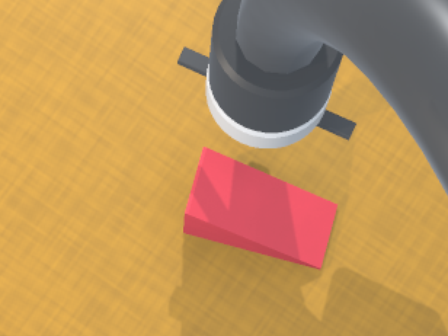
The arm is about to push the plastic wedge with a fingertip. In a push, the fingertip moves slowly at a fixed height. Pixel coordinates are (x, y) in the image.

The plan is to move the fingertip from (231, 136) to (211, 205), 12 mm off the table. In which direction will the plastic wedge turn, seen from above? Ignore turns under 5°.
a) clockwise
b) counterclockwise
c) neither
b
